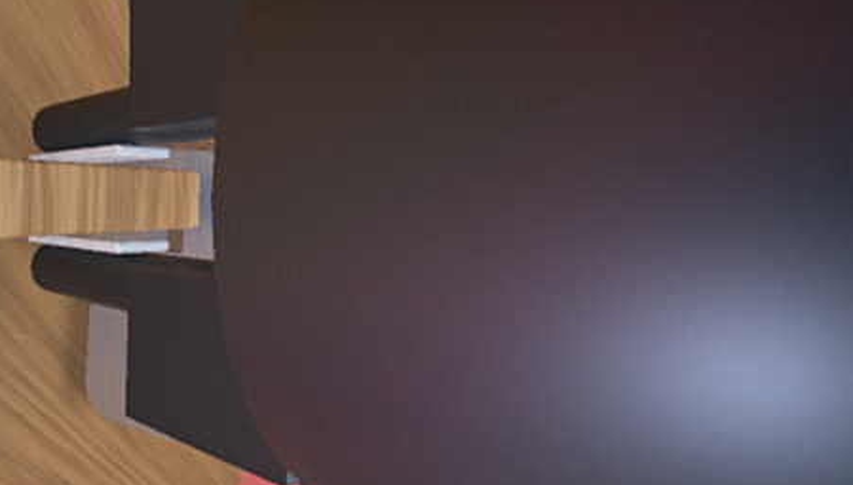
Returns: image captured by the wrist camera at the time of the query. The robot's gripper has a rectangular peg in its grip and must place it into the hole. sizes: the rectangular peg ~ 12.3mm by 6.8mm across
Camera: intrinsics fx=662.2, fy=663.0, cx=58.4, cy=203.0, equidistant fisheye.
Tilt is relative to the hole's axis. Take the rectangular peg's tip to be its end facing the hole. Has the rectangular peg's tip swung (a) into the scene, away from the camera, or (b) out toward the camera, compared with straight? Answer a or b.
b

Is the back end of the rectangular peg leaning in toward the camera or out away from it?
away

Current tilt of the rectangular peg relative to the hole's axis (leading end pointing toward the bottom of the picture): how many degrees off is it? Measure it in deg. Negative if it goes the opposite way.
2

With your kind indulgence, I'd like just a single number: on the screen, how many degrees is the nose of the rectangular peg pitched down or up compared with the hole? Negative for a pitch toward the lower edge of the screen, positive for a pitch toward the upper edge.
-2°

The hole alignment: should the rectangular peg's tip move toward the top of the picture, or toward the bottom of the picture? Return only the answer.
Down

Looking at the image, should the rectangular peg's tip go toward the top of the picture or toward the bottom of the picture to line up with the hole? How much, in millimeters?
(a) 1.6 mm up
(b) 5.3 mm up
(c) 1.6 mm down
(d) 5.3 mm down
d

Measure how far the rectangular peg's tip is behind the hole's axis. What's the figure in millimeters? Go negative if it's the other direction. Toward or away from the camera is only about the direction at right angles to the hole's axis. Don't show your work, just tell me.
-6.5

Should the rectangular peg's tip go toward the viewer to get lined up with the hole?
No

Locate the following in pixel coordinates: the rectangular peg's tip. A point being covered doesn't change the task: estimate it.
(186, 199)

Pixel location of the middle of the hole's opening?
(171, 224)

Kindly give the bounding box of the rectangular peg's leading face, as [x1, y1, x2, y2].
[175, 173, 198, 225]

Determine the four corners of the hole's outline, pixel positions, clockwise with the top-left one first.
(159, 195), (186, 198), (182, 254), (156, 250)

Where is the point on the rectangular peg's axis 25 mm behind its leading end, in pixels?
(117, 198)

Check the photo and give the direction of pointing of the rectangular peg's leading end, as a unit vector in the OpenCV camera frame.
[0.68, 0.00, 0.73]

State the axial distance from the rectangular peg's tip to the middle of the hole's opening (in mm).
3.2

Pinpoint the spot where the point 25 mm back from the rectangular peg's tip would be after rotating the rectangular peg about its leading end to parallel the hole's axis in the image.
(123, 203)

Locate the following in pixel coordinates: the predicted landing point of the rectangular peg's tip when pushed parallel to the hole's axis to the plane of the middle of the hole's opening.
(193, 199)

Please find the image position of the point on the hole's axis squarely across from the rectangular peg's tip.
(163, 225)

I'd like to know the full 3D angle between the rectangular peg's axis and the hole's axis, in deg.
4
